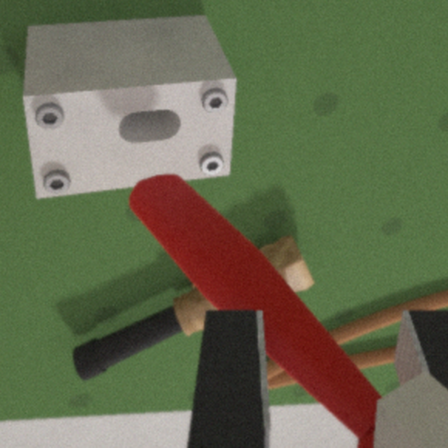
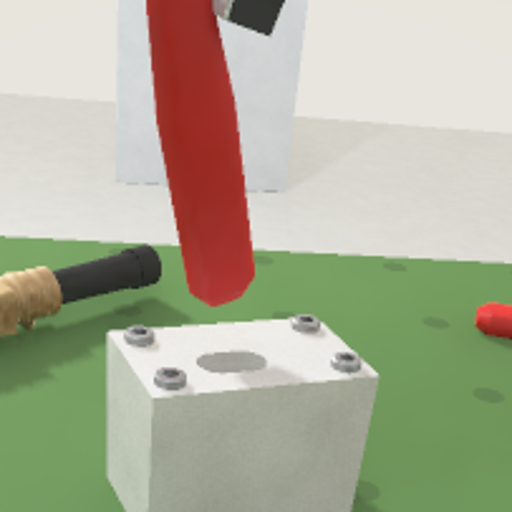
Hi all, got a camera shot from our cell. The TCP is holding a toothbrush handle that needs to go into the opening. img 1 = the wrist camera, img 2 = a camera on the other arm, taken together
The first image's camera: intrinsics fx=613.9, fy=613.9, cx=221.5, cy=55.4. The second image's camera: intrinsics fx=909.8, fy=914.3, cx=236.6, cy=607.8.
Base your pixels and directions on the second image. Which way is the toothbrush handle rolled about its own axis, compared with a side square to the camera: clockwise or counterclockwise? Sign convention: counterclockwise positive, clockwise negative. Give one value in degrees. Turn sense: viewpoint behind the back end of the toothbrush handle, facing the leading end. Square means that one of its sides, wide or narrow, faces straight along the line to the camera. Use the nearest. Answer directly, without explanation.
16.4
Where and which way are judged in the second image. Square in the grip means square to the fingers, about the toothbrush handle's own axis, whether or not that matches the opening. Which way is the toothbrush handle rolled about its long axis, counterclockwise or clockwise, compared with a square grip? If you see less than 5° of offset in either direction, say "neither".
neither
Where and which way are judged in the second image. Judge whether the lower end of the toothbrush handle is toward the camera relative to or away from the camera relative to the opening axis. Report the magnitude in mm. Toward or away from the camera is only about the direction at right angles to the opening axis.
10.6 mm away
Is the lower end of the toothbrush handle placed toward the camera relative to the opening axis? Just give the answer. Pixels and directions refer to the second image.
No
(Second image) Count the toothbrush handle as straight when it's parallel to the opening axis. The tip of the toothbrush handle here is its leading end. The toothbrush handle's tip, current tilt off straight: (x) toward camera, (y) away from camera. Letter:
y
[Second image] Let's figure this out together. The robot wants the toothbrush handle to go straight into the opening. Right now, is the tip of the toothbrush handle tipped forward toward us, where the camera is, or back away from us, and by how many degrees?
Back away from us, 17.3 degrees.
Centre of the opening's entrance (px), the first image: (150, 126)
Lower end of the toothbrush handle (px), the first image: (149, 186)
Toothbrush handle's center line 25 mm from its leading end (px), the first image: (199, 238)
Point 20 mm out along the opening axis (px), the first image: (162, 178)
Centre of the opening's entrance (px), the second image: (232, 361)
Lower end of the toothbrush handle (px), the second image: (224, 295)
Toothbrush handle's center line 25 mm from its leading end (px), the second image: (207, 186)
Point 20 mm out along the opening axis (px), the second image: (241, 267)
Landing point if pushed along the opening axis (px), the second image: (220, 339)
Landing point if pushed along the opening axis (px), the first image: (144, 160)
